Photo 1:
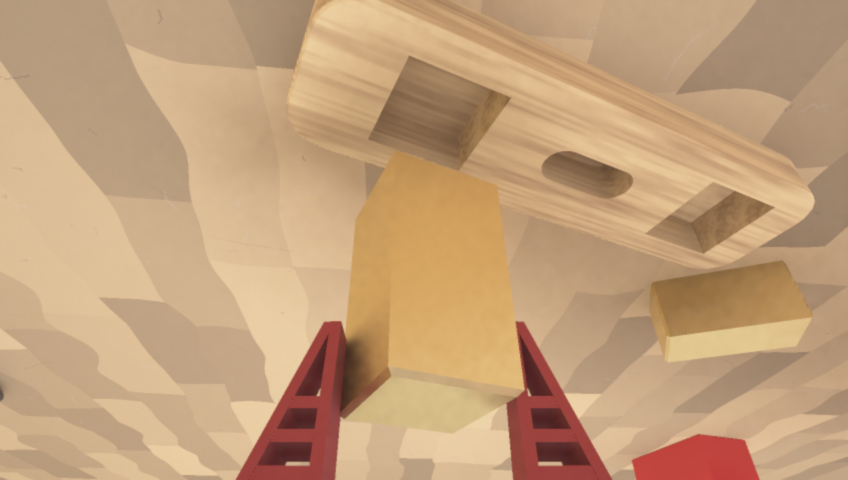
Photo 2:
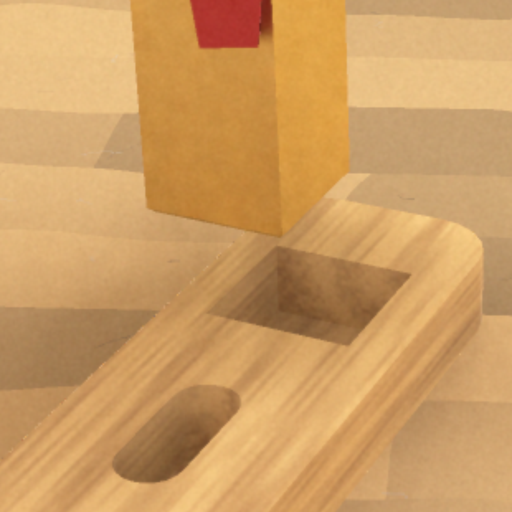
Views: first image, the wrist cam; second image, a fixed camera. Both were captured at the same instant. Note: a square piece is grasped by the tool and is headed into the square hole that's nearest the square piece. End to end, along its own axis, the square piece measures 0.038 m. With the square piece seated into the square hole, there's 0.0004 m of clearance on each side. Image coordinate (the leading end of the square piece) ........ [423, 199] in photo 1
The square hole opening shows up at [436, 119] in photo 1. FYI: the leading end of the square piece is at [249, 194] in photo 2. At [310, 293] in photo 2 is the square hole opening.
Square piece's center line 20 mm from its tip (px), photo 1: [424, 295]
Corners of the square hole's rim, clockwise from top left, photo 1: [409, 55], [511, 97], [458, 170], [367, 139]
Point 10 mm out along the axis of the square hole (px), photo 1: [437, 157]
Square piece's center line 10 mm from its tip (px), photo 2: [245, 122]
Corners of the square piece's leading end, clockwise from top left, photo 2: [155, 211], [222, 154], [341, 177], [279, 237]
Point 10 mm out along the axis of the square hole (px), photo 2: [308, 224]
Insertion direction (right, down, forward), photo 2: [0.04, 0.89, 0.46]
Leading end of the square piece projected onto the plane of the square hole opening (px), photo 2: [253, 284]
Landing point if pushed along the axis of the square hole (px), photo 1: [423, 149]
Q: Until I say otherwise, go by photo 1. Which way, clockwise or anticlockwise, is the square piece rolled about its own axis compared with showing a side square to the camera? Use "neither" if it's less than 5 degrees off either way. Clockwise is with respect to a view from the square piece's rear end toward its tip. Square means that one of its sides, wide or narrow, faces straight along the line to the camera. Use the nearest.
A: Clockwise
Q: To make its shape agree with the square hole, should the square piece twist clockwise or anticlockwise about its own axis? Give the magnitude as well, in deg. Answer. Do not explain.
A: 0 degrees
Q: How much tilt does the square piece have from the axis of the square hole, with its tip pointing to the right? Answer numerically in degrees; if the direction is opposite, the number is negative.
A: 0
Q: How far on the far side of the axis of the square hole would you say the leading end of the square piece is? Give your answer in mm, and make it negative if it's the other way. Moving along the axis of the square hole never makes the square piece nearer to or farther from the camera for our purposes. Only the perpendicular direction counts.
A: +7
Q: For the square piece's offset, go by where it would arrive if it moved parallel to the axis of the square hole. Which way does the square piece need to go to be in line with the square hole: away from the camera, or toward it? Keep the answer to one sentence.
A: It needs to go toward the camera.
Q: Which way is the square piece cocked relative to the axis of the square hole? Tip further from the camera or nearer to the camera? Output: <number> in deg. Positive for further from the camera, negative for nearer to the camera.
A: -1
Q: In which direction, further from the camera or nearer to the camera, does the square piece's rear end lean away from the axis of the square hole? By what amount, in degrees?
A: 1 degree further
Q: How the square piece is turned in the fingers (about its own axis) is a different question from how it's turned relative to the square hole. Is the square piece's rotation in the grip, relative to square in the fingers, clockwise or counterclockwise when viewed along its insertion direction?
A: Clockwise
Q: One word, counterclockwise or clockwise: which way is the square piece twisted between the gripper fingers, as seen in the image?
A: clockwise
